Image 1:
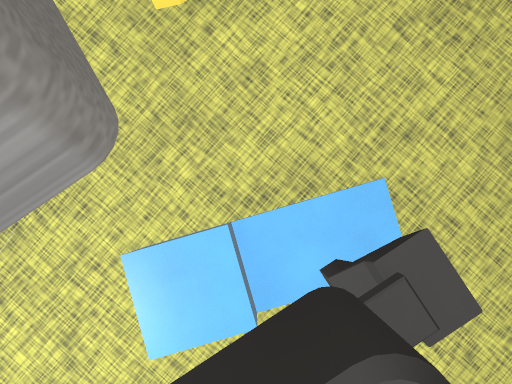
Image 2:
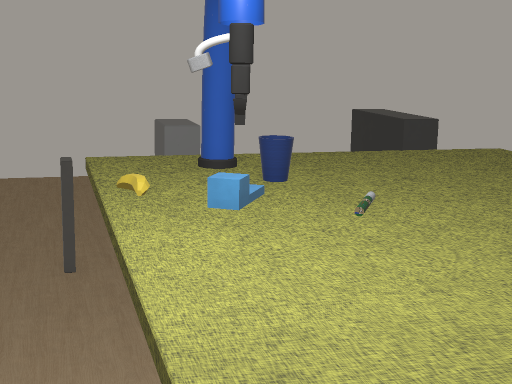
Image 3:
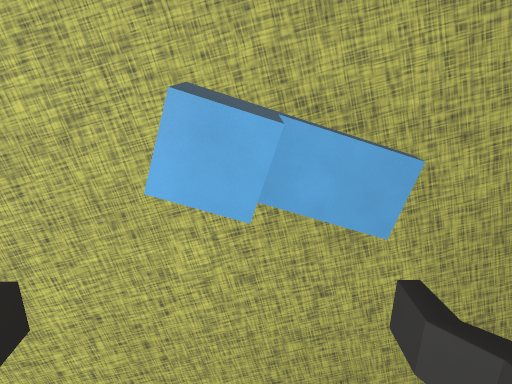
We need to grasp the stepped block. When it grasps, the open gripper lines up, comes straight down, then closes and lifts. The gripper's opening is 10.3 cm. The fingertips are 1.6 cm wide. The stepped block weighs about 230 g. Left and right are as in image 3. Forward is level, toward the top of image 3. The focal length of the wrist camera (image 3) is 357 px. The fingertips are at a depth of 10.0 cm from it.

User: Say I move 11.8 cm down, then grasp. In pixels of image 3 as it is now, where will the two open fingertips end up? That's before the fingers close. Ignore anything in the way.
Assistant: (142, 178) and (316, 179)

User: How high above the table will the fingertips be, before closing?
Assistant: 2.6 cm

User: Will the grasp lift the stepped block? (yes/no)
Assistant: yes

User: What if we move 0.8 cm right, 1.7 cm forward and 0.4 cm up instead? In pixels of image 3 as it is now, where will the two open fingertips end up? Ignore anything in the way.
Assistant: (33, 261) and (440, 260)

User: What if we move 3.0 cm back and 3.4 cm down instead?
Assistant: (92, 315) and (350, 313)

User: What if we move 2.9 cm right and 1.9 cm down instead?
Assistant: (148, 268) and (457, 267)
